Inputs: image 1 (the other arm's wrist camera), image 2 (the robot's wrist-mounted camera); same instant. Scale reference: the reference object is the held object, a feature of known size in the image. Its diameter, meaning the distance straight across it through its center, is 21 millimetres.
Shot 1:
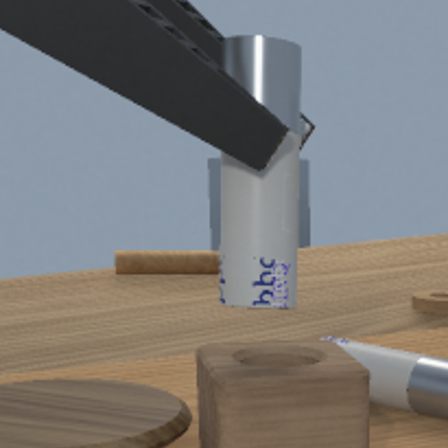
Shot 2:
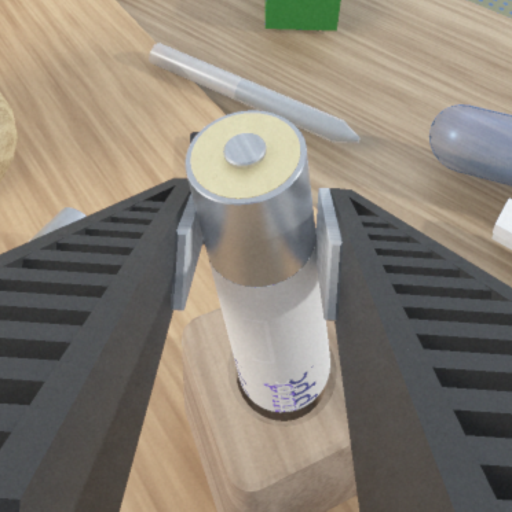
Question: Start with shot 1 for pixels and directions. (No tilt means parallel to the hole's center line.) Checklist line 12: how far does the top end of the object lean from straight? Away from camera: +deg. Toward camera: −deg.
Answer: 9°
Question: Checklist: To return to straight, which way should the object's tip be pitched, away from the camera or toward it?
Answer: The tip should be pitched 9° away from the camera.
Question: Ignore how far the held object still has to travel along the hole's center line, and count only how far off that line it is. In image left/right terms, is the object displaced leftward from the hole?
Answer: Yes
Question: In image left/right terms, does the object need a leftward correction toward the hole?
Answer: No
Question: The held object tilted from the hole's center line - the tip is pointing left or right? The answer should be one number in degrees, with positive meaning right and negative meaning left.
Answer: -2
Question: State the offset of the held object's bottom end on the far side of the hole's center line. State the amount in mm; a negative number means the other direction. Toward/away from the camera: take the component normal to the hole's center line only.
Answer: 1.8
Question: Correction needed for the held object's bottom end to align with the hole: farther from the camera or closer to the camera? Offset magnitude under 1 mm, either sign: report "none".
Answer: closer
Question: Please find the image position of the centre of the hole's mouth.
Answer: [279, 355]
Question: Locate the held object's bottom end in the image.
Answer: [258, 307]
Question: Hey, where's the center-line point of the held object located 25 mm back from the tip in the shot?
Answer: [259, 215]
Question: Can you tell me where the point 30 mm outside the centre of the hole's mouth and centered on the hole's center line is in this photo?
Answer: [278, 248]
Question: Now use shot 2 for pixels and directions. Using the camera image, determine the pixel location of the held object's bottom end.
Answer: [284, 363]
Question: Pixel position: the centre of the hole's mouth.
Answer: [282, 367]
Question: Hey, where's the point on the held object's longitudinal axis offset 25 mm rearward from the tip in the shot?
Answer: [272, 301]
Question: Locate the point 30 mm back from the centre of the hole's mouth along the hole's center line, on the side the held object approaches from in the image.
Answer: [290, 297]
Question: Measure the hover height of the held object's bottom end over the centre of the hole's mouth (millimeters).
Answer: 13.5
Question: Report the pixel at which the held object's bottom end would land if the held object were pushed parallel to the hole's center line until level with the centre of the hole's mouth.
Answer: [280, 392]
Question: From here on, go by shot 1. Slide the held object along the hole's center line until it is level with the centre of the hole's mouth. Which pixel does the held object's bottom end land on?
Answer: [259, 354]
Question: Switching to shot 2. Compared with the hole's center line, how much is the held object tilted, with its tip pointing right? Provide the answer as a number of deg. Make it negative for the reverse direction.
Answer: 9
